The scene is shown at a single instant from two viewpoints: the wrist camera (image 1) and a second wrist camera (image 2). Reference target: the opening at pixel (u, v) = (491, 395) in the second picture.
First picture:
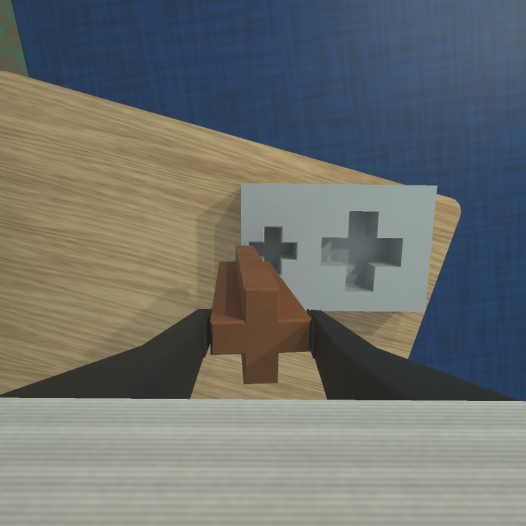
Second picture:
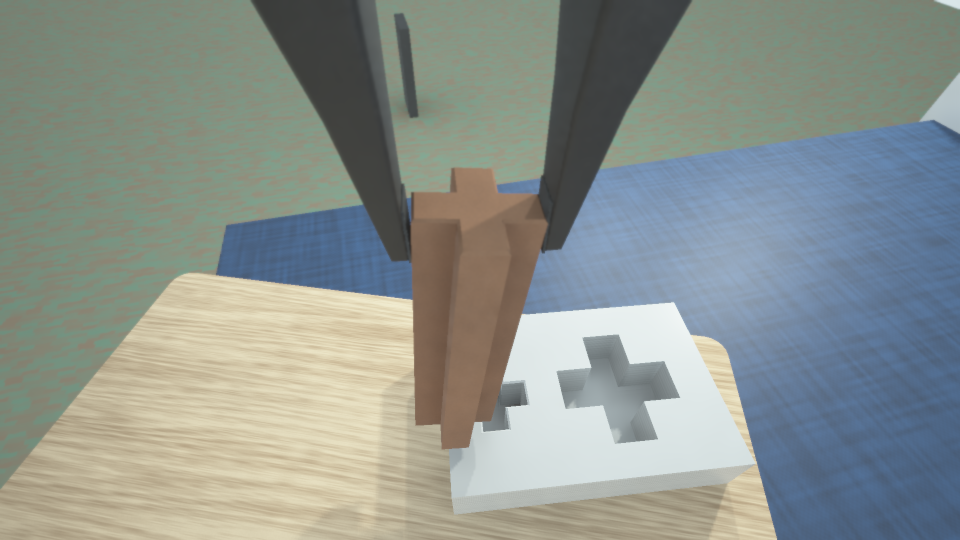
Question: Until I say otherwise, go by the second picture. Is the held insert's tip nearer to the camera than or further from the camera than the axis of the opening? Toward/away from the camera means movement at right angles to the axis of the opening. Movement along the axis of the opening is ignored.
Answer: nearer
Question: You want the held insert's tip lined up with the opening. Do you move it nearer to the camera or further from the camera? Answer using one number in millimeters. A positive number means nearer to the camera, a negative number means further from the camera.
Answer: -15
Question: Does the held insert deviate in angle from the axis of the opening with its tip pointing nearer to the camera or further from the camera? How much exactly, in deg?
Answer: 0 deg
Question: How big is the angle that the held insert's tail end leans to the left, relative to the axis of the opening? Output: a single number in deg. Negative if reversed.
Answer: -5
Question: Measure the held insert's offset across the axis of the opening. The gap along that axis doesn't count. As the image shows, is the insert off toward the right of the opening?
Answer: No
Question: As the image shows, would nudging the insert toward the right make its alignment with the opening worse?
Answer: No
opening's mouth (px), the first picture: [272, 251]
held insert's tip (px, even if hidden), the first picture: [244, 269]
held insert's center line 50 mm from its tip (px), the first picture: [248, 284]
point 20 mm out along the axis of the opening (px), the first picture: [273, 254]
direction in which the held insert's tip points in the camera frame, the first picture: [-0.10, -0.17, 0.98]
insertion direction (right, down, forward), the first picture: [-0.01, -0.17, 0.99]
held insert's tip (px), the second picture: [452, 411]
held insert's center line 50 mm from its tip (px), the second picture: [458, 362]
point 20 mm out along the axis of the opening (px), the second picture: [492, 379]
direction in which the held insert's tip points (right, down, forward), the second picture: [-0.10, 0.67, 0.73]
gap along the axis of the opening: 13 mm
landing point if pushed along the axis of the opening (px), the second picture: [453, 422]
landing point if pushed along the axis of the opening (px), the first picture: [245, 266]
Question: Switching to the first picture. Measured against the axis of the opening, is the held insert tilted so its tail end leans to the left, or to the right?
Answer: right
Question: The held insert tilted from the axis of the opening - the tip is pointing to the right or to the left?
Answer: left
